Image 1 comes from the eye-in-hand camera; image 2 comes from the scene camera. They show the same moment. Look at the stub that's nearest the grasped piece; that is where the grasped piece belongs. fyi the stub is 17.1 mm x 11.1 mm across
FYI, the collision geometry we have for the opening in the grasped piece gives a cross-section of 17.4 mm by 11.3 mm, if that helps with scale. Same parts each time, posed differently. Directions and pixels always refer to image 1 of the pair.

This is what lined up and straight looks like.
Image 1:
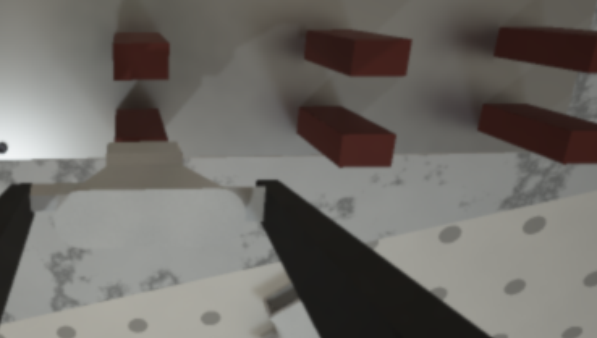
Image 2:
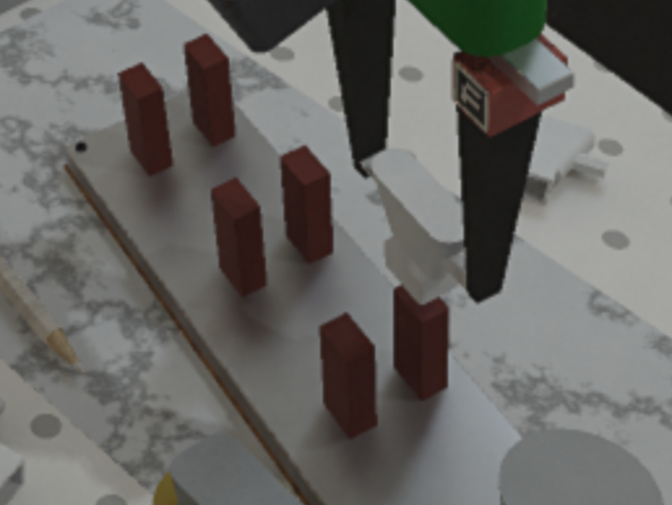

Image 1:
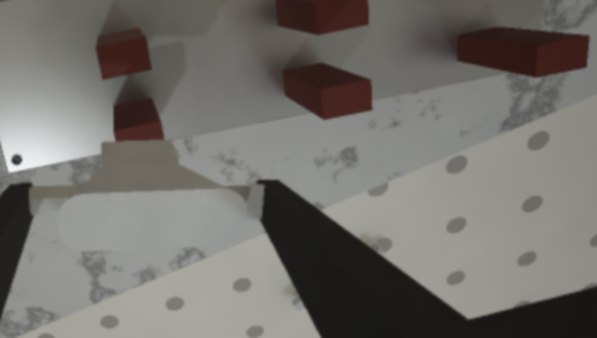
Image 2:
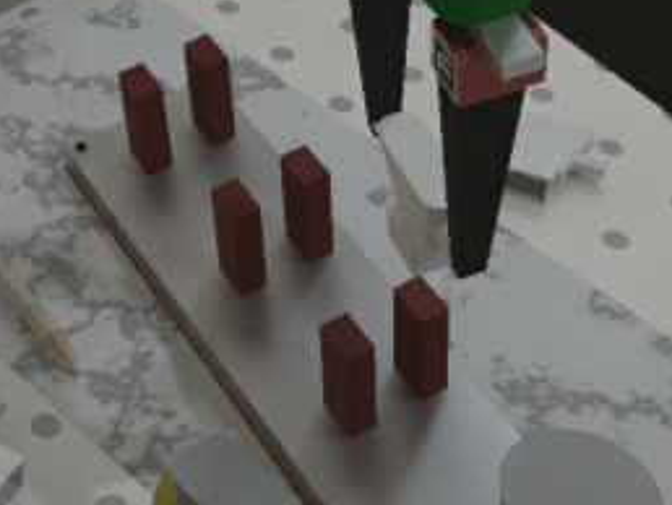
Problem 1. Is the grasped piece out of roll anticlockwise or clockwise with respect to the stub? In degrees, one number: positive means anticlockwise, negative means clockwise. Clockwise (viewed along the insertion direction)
-11
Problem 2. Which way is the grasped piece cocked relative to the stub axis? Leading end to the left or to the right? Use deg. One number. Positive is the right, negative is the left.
-3
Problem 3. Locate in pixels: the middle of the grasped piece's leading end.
(136, 164)
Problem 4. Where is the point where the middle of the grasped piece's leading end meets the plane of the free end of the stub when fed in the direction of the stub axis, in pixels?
(132, 139)

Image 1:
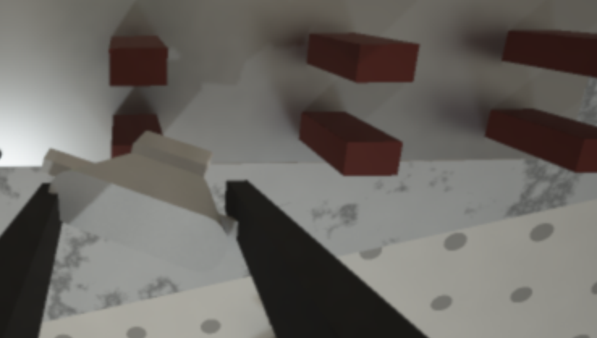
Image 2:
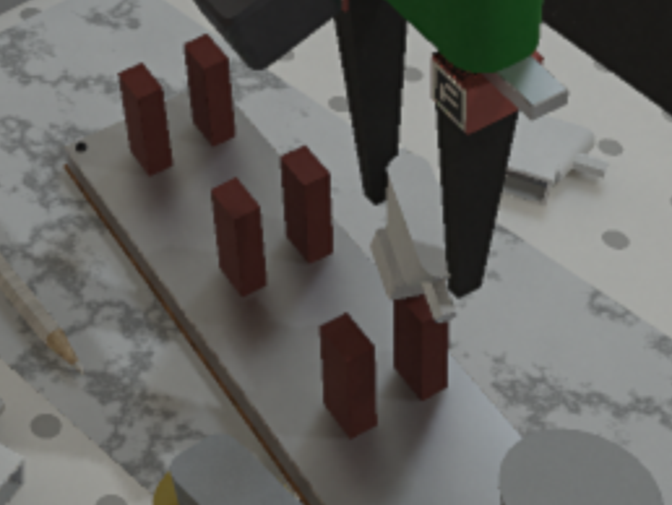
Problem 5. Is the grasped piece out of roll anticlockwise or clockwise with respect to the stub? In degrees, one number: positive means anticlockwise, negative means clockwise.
-14
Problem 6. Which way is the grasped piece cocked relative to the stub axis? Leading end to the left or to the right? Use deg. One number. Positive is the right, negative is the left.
18
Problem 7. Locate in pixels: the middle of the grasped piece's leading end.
(172, 163)
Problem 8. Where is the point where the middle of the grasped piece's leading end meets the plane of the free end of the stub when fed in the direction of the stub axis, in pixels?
(170, 156)

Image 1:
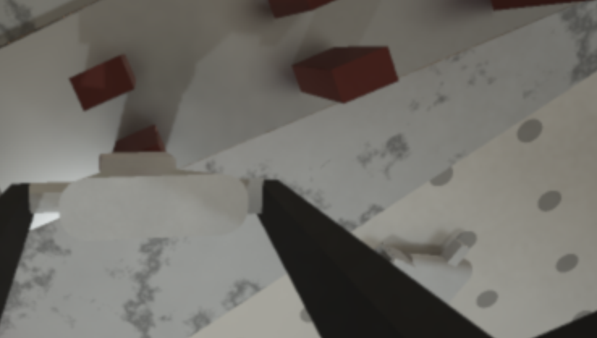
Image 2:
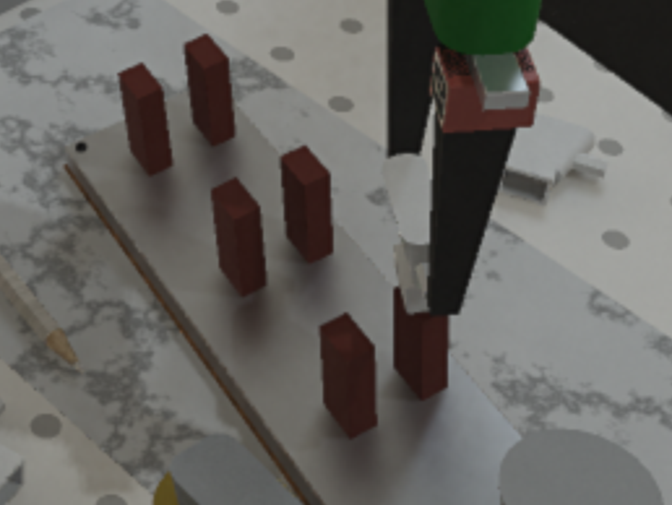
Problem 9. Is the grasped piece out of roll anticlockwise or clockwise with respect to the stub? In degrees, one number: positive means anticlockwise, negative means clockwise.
-23
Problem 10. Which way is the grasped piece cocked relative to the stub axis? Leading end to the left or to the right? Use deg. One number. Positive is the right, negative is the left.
-8
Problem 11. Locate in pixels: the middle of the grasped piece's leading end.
(134, 177)
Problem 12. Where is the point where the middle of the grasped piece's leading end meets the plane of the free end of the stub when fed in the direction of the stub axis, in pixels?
(134, 172)
